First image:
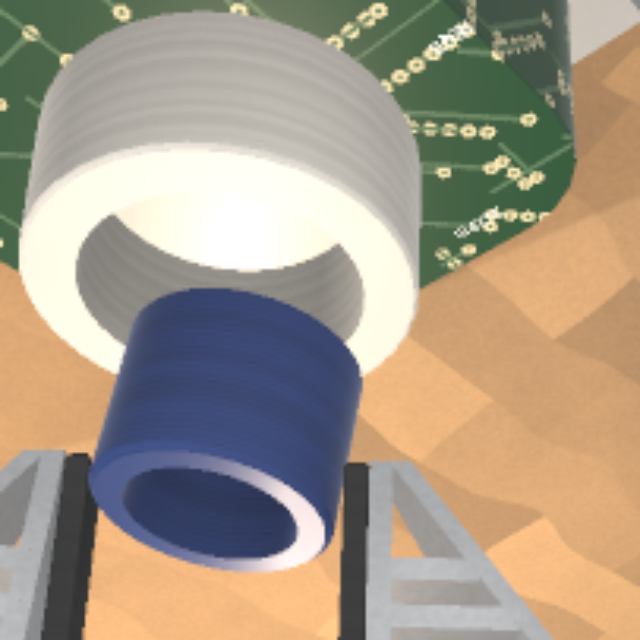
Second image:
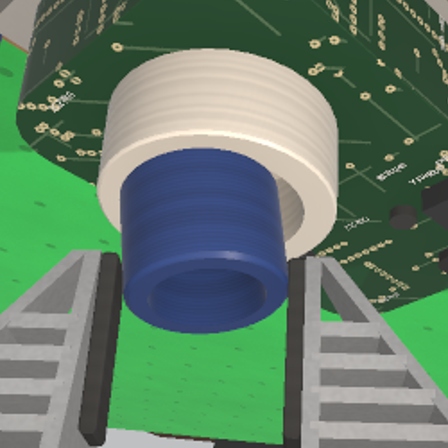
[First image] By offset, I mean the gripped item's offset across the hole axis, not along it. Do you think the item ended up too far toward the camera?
No
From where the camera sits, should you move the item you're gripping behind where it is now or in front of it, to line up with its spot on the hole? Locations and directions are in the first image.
In front
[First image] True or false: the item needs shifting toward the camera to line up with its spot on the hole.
True
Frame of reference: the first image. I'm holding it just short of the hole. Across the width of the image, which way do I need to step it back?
To the left.
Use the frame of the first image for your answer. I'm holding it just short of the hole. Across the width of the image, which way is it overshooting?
To the right.
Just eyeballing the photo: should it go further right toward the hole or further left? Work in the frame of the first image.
It should go further left.
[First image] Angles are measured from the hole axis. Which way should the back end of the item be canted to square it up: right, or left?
It should be canted right.
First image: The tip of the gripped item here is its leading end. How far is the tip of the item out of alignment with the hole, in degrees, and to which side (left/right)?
8 degrees, right
